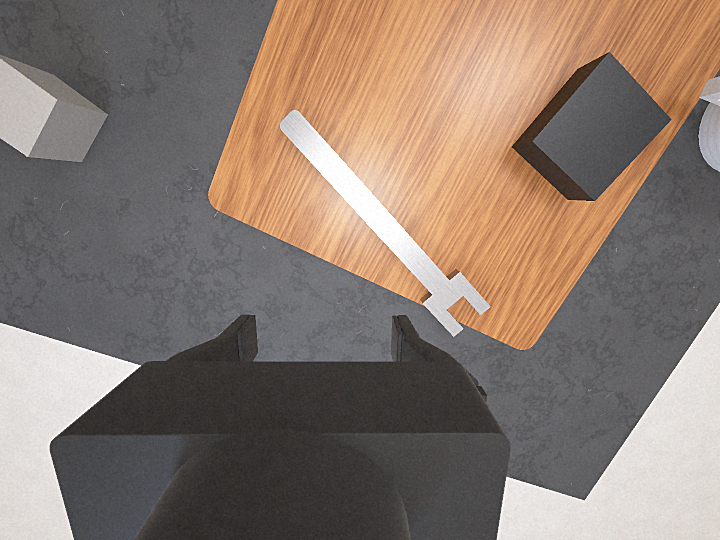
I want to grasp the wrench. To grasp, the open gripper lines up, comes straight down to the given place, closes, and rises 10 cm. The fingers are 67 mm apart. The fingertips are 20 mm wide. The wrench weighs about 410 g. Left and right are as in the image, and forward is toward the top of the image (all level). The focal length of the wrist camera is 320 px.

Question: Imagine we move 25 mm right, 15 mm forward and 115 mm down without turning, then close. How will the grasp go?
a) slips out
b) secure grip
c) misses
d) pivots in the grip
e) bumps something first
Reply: e

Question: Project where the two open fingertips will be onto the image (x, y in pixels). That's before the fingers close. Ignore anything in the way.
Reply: (326, 256) and (406, 256)

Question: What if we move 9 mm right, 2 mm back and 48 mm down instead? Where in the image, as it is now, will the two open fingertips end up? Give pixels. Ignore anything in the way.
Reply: (292, 303) and (396, 303)

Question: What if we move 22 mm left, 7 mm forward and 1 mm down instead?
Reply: (211, 320) and (347, 321)

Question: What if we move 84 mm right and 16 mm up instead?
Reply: (431, 347) and (576, 347)

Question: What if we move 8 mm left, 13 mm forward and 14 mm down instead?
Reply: (247, 299) and (373, 300)
